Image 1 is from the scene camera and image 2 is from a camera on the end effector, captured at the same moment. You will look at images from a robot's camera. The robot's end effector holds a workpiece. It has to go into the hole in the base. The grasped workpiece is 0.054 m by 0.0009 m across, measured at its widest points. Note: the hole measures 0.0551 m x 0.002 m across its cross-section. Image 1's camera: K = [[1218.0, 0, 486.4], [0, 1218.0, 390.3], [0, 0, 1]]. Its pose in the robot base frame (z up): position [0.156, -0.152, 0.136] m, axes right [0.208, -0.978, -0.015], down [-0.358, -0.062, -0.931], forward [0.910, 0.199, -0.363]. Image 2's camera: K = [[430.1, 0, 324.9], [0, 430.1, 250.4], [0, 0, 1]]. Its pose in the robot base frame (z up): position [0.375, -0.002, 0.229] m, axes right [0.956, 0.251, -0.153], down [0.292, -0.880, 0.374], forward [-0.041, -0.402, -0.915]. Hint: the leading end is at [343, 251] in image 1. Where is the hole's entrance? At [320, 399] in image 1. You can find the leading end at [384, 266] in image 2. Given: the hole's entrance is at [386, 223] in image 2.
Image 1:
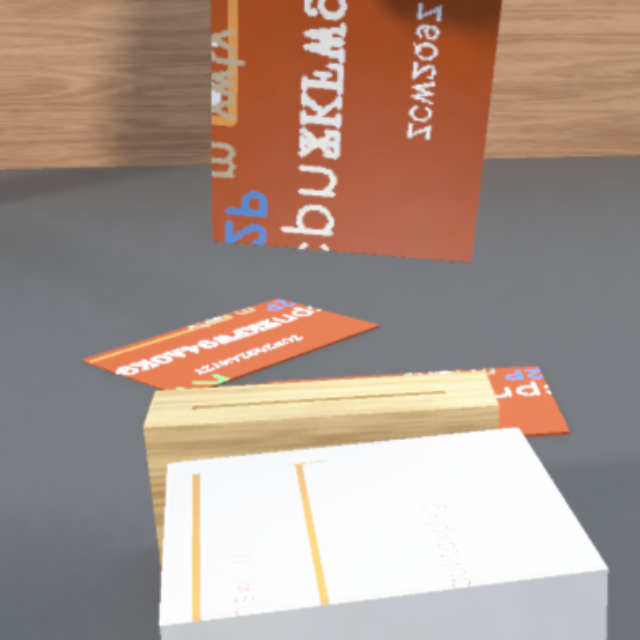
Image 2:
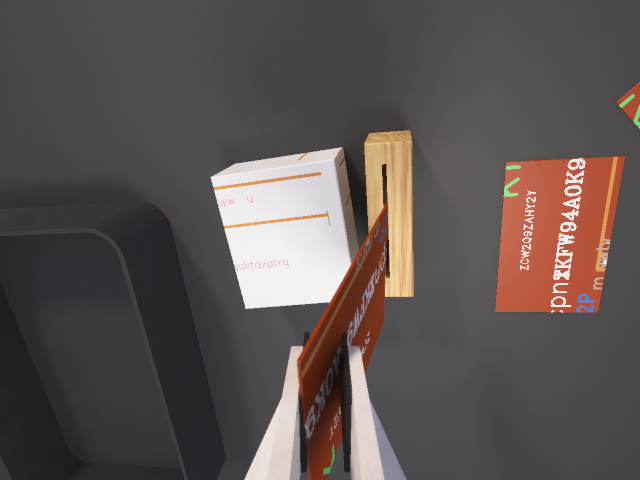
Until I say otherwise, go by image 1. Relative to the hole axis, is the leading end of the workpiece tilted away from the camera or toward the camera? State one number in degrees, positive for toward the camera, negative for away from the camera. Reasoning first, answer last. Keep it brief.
If it were straight, the workpiece would be seen about 75° from end-on
It's seen about 65° from end-on
Its rear end leans 75 - 65 = 10° toward the camera, so its leading end points away from the camera
Final answer: -10

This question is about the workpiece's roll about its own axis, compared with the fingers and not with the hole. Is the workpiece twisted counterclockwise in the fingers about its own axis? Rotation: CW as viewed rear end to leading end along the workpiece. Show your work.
Across its leading end, its midline runs from [219, 241] to [464, 261]
Square in the fingers, that would run from [220, 239] to [464, 263]
So it's rolled about 2° counterclockwise
Final answer: Yes

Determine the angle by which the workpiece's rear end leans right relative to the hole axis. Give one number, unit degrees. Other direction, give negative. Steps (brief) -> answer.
Leading end at [343, 251]
50 mm back along its center line: [356, 10]
If it were straight, that would be at [328, 1]
The difference has a component of 26.8 px right
At about 5.25 px/mm, that's 26.8 / 5.25 = 5.1 mm
Its rear end leans asin(5.1 / 50) = 6° that way, so its leading end points left
Final answer: 6

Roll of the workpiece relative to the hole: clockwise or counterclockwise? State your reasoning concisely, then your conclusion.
Across its leading end, its midline runs from [219, 241] to [464, 261]
Matched to the hole, that would run from [218, 245] to [464, 257]
So it's rolled about 4° clockwise
Final answer: Clockwise
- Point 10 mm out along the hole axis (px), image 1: [317, 356]
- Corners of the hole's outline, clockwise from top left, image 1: [194, 405], [443, 390], [444, 393], [193, 409]
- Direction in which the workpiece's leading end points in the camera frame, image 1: [-0.11, 0.85, 0.52]
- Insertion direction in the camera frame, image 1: [0.01, 0.93, 0.36]
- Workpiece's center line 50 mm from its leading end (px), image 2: [349, 348]
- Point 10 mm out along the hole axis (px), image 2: [385, 231]
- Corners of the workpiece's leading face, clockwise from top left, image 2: [385, 206], [388, 207], [384, 318], [381, 317]
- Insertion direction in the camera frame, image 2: [0.15, -0.37, 0.91]
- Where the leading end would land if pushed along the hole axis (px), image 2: [386, 237]
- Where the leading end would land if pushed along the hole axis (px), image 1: [351, 397]

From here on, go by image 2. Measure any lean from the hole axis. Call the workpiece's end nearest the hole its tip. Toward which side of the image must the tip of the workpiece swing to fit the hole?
Left

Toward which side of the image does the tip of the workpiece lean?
Right

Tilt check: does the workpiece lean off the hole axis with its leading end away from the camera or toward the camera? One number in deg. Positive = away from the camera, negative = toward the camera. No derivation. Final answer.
-7

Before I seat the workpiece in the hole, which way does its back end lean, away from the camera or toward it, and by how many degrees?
Away from the camera, by 7 degrees.
